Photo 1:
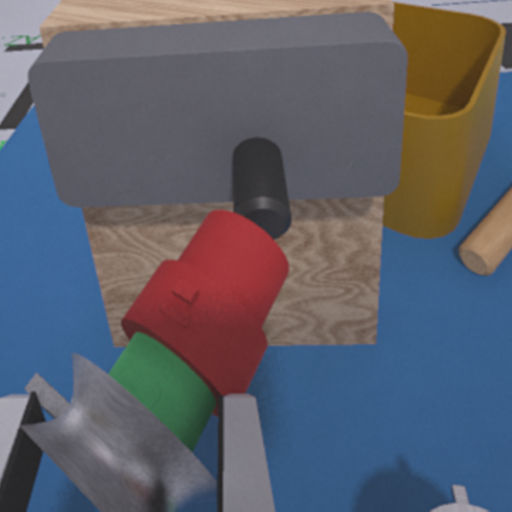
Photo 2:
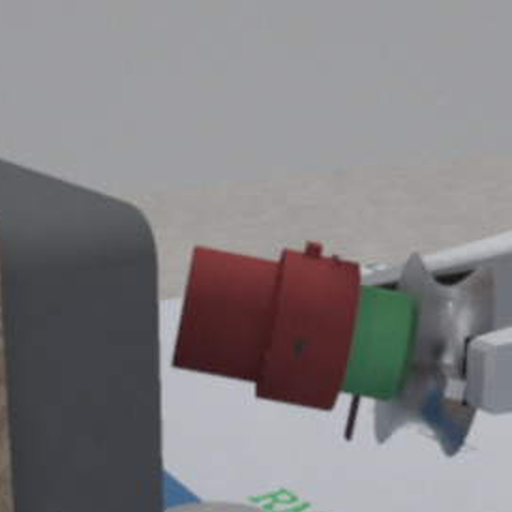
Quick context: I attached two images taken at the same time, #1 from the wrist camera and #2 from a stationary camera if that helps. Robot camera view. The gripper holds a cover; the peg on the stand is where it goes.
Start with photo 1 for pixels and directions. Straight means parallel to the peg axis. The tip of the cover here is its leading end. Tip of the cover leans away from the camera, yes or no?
No
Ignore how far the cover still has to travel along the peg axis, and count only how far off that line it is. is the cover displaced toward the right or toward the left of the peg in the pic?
toward the left
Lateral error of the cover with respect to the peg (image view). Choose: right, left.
Left
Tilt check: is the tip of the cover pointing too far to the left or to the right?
right
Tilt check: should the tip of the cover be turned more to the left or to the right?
left
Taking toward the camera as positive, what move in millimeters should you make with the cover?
-5.2 mm
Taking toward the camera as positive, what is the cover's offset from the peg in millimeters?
5.2 mm
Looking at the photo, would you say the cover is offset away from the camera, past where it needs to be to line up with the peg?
No
